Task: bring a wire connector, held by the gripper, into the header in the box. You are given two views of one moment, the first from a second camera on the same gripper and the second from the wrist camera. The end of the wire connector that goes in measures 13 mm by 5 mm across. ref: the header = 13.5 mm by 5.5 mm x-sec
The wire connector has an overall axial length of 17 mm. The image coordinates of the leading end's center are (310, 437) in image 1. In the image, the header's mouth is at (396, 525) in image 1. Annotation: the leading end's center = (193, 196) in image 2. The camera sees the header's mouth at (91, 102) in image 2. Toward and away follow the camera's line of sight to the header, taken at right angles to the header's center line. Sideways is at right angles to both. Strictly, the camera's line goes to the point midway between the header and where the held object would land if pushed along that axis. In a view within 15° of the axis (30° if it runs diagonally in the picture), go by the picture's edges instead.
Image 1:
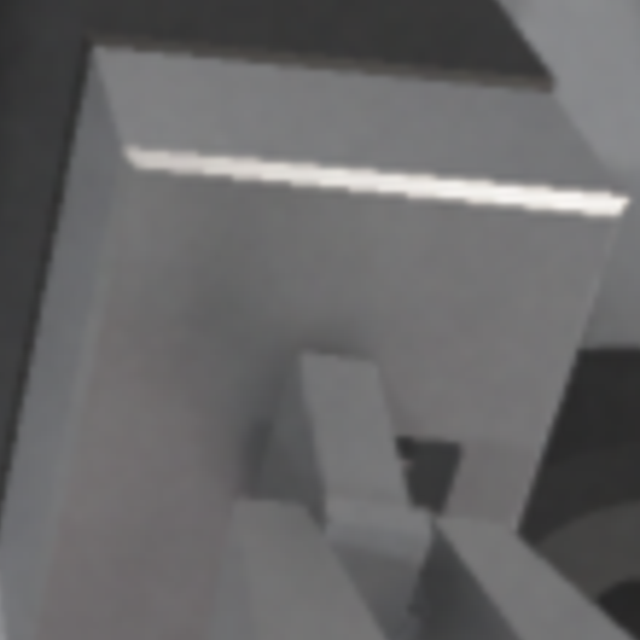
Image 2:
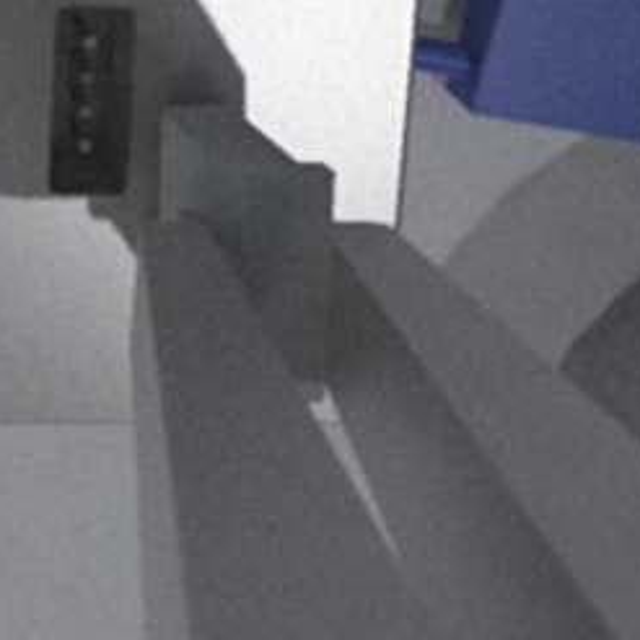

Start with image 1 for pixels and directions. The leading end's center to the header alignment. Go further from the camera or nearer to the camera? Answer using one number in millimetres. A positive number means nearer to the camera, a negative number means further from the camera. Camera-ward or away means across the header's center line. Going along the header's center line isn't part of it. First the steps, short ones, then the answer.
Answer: Image 1: leading end at (310, 437), header at (396, 525)
Image 2: leading end at (193, 196), header at (91, 102)
Let g be the gap along the axis, d the offset away from image 1's camera, and s the offset to the right in image 1
s ≈ -3.0 mm
In image 1 it looks -6.5 mm out along the axis: 0.66 g + 0.76 d + 0.01 s = -6.5
In image 2 it looks 8.7 mm out along the axis: 0.38 g - 0.92 d = 8.7
Solving: g = 0.7 mm, d = -9.2 mm
Answer: -9.2
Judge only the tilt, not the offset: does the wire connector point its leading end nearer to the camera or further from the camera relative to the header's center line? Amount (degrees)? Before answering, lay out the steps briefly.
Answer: If it were straight, the wire connector would be seen about 38° from end-on
It's seen about 39° from end-on
Its back end leans 39 - 38 = 1° further from the camera, so its leading end points nearer to the camera
Answer: Nearer, 1°
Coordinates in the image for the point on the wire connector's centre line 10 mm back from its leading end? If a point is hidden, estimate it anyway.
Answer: (332, 547)
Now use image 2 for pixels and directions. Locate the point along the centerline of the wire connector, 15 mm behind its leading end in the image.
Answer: (276, 279)
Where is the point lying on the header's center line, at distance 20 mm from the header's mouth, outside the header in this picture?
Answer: (158, 221)
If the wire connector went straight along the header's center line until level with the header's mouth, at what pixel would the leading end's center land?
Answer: (191, 192)
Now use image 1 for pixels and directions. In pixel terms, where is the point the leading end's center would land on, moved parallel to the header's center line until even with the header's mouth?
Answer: (308, 431)
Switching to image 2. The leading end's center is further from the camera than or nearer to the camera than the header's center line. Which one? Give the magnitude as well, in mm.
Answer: Further, 9.2 mm
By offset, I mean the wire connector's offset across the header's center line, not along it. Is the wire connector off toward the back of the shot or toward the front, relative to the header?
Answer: Toward the back
